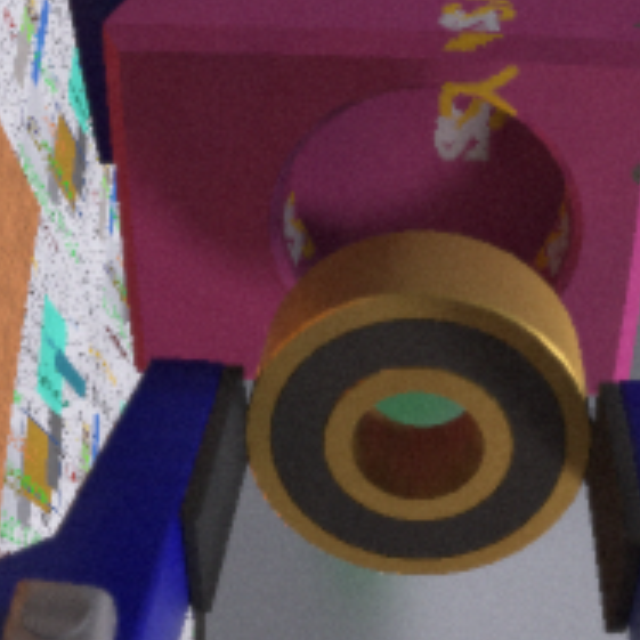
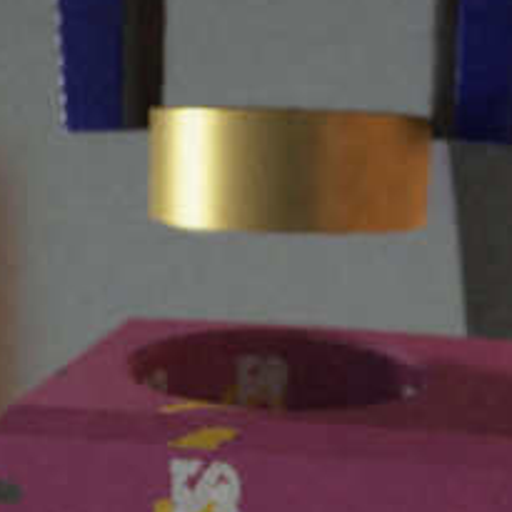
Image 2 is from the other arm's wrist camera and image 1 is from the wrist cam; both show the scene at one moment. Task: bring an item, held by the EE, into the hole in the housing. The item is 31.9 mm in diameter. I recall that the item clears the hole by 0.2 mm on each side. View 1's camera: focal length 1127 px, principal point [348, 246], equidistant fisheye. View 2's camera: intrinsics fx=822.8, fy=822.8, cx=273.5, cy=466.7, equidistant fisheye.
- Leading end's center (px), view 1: [421, 376]
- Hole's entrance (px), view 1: [425, 232]
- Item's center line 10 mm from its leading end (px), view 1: [418, 433]
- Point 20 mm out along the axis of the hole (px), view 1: [421, 331]
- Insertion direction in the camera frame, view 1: [0.08, -0.47, 0.88]
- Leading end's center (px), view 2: [288, 213]
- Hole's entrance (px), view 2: [278, 362]
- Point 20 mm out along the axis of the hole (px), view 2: [284, 181]
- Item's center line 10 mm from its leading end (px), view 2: [290, 128]
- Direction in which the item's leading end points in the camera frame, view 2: [-0.03, 0.91, 0.42]
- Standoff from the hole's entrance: 16 mm
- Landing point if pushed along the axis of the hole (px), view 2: [283, 345]
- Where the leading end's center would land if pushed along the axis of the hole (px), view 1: [425, 295]

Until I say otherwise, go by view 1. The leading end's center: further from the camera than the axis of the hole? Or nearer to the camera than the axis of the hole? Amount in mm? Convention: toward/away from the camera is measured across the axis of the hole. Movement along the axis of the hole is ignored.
Further, 8 mm

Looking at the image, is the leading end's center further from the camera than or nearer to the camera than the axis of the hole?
Further

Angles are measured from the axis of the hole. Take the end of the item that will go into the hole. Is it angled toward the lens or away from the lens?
Away from the lens

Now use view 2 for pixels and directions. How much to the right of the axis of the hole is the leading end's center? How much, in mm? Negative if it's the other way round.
1

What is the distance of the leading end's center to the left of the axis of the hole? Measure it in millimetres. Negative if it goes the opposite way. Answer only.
-1

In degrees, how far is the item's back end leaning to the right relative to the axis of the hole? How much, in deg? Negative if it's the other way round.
0
